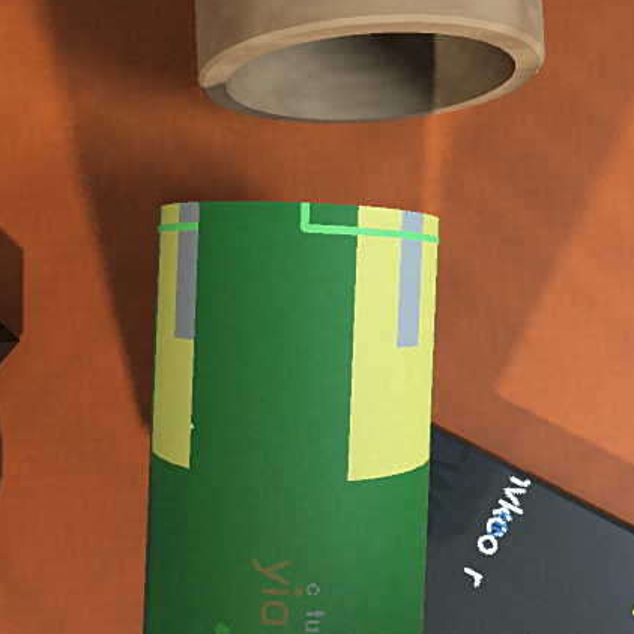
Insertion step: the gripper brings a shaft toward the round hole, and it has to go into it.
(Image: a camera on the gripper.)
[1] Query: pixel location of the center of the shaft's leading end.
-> (299, 216)

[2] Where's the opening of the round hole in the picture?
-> (368, 84)

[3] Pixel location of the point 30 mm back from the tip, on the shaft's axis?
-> (286, 538)

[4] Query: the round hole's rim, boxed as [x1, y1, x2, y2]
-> [226, 32, 514, 119]

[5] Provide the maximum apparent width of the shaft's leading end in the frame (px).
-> 280 px

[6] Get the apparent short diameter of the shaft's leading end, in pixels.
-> 24 px

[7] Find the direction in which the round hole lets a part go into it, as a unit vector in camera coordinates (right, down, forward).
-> [-0.04, -1.00, 0.03]

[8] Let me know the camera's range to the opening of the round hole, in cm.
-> 7.1 cm

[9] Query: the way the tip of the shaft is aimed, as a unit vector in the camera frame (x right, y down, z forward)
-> [0.04, -1.00, -0.01]

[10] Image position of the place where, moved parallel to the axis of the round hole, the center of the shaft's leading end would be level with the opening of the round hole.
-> (294, 89)

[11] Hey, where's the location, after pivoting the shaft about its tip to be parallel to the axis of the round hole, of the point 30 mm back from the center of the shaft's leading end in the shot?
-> (313, 542)

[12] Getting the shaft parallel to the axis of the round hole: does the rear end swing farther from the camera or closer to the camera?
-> Closer

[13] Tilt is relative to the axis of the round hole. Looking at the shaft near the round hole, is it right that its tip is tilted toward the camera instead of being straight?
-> Yes

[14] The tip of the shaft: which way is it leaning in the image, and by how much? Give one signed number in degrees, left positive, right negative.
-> -5°

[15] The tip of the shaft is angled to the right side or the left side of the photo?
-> It is angled to the right side.

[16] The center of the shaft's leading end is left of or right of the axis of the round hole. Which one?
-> Left

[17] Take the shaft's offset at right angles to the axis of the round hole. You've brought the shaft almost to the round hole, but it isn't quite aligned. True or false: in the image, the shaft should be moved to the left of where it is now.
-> False
